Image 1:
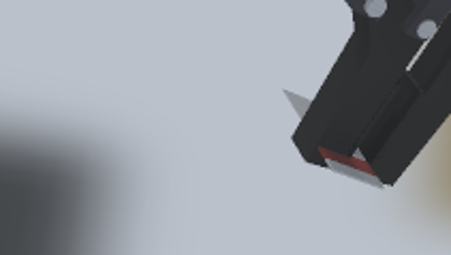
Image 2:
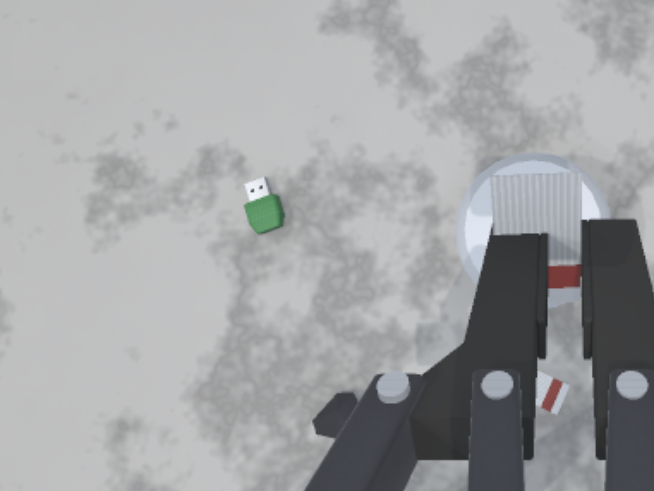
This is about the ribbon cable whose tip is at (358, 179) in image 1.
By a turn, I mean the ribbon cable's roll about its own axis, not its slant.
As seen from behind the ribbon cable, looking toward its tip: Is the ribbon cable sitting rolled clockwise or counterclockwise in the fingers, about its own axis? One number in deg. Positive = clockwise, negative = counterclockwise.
-4

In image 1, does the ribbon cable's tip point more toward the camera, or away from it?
Toward
